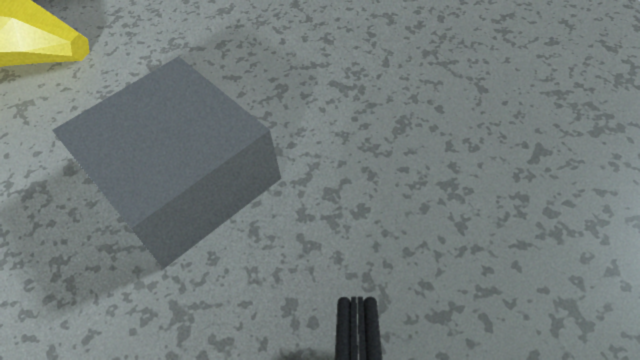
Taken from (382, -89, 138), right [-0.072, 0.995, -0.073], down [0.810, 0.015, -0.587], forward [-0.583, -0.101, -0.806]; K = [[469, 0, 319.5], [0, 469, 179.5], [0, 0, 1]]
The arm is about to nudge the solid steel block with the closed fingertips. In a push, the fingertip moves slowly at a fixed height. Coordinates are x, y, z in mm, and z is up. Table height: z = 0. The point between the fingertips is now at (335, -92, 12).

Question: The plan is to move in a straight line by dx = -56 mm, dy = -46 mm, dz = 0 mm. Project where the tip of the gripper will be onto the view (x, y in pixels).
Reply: (230, 151)

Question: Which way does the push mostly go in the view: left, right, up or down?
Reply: up

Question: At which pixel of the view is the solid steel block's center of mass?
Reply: (171, 155)

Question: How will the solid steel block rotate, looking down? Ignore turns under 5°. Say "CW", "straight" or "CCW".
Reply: CCW
